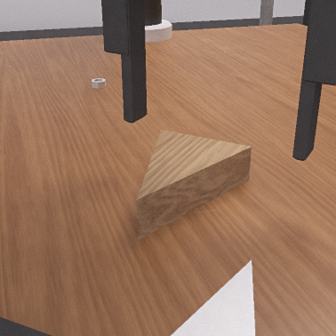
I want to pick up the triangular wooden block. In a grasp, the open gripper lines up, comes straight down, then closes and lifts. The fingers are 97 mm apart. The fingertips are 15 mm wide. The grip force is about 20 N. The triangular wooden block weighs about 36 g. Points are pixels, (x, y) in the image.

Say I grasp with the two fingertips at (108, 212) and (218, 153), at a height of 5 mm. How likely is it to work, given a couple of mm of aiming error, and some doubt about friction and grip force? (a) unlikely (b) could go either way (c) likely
b
